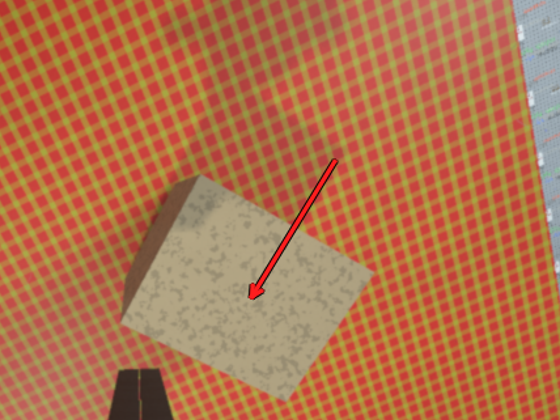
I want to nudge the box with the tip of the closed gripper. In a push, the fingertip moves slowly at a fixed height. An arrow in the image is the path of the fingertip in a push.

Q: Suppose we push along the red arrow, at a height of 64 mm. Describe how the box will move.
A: It slides, and turns clockwise by about 20° (seen from above).

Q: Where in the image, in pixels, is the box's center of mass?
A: (222, 276)

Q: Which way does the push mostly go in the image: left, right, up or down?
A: down
